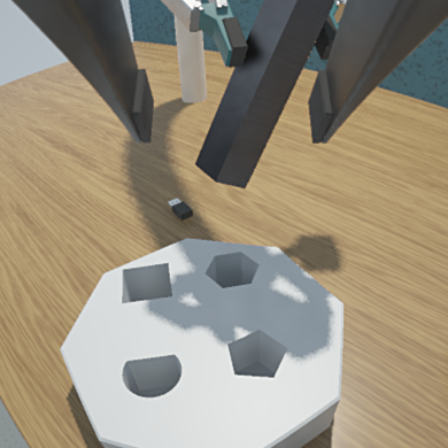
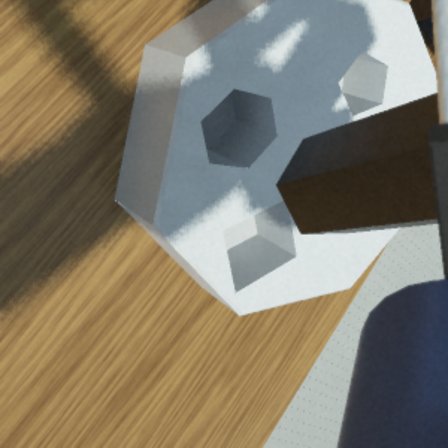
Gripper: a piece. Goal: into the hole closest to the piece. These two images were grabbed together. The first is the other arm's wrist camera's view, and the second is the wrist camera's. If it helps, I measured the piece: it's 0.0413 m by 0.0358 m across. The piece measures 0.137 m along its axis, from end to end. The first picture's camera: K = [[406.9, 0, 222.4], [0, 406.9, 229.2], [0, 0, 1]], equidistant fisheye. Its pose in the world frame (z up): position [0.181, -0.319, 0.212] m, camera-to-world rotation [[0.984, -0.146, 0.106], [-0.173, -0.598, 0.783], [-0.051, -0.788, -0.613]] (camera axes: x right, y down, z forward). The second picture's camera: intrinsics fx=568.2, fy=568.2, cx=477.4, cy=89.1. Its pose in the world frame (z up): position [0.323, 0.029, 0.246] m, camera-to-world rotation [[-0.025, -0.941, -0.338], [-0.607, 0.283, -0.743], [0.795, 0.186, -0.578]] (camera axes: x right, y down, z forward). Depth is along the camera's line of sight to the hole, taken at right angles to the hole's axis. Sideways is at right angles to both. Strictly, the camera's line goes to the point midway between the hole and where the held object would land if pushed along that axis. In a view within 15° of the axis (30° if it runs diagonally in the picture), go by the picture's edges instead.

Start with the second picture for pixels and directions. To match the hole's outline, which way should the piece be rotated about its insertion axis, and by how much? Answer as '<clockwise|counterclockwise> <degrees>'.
clockwise 4
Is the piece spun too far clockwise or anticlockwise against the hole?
anticlockwise
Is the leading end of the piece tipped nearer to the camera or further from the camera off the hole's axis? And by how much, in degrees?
18° further
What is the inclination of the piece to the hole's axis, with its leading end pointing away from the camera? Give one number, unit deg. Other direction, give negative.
+18
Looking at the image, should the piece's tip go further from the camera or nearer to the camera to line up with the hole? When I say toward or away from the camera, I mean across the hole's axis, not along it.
further
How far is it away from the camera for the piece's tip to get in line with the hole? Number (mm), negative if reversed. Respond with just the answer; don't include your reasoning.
+8
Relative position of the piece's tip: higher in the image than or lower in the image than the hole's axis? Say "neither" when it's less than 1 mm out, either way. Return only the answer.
lower
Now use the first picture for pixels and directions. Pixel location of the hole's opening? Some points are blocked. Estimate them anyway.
(232, 269)
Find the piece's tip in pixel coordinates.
(223, 171)
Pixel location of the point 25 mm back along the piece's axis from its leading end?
(238, 138)
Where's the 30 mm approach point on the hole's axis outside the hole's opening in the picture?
(230, 238)
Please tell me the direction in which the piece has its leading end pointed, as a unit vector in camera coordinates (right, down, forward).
[-0.37, 0.78, 0.50]
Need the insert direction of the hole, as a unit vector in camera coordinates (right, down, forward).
[0.05, 0.79, 0.61]
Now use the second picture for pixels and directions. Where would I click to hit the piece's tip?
(326, 186)
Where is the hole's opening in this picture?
(241, 129)
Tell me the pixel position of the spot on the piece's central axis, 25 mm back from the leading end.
(363, 178)
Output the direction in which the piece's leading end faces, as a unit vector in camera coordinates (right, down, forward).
[-0.70, 0.23, 0.67]
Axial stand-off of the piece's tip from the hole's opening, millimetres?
78 mm
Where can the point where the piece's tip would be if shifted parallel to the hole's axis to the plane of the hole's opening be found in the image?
(219, 139)
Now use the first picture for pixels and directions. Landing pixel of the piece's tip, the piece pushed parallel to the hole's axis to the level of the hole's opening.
(228, 259)
